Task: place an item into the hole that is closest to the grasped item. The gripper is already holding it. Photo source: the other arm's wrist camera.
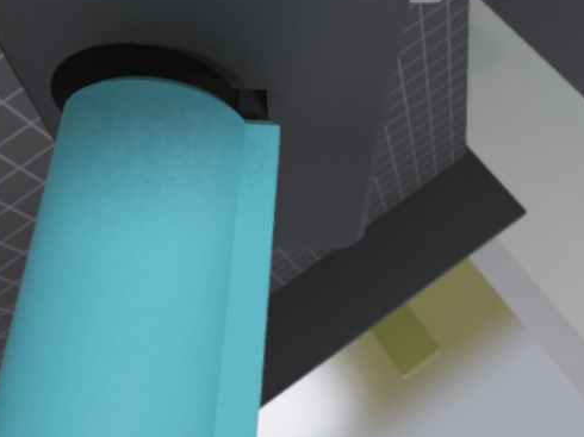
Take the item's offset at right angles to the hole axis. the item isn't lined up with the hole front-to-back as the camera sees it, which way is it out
forward, toward the camera
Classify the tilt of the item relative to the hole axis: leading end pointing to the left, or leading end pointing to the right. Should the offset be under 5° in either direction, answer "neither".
neither
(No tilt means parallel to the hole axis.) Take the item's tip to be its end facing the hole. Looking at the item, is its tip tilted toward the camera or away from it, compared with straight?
toward
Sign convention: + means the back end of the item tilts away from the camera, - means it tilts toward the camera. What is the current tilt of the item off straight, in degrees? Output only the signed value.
+5.7
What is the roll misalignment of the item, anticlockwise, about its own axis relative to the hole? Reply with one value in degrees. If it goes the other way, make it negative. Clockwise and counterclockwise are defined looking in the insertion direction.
-2.1
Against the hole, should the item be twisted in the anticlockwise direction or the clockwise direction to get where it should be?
anticlockwise
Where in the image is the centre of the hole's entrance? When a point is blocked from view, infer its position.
(147, 104)
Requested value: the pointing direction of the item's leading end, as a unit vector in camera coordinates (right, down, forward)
[0.05, -0.89, 0.44]
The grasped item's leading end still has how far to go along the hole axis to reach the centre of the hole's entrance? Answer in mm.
3.1 mm
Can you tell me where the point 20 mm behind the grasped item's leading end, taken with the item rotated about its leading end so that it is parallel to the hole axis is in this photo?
(136, 281)
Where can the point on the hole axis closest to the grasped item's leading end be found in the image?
(143, 125)
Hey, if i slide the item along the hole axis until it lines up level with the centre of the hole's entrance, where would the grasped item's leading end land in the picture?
(163, 99)
